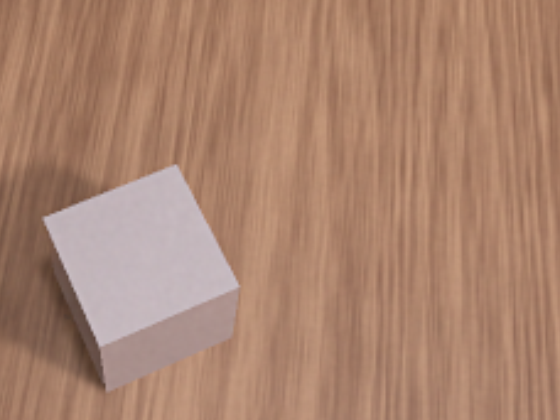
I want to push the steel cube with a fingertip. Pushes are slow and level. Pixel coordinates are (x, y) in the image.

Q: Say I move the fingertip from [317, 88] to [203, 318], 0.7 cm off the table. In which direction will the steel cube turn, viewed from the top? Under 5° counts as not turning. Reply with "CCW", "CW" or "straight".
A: CW

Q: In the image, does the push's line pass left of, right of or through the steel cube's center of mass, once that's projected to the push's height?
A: Right of it

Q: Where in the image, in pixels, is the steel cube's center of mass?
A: [141, 279]

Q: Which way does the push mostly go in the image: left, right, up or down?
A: down
